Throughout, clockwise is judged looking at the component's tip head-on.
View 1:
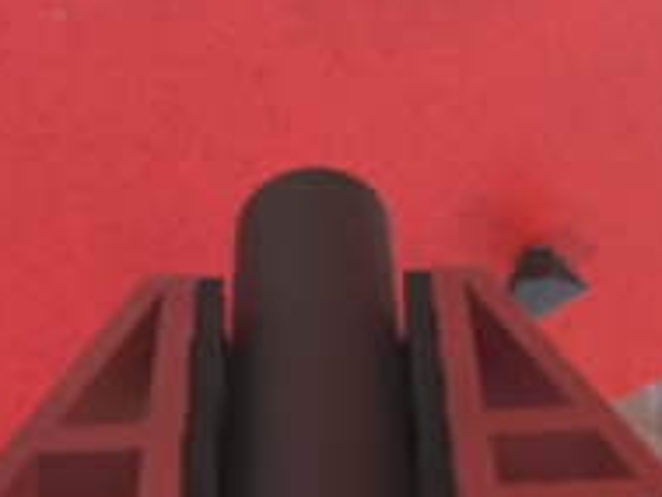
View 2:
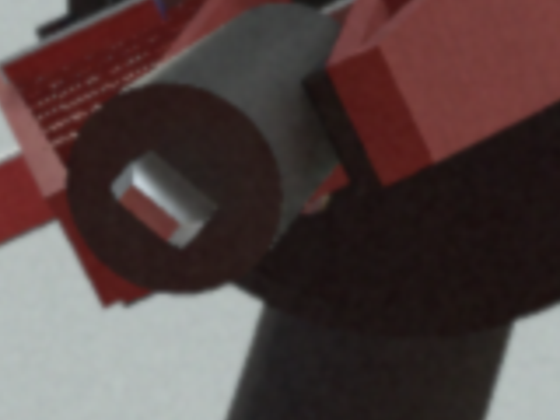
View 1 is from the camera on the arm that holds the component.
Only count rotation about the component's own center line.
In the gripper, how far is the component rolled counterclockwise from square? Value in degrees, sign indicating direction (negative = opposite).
24

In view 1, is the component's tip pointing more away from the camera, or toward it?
Away

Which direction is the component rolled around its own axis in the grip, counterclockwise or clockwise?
Counterclockwise
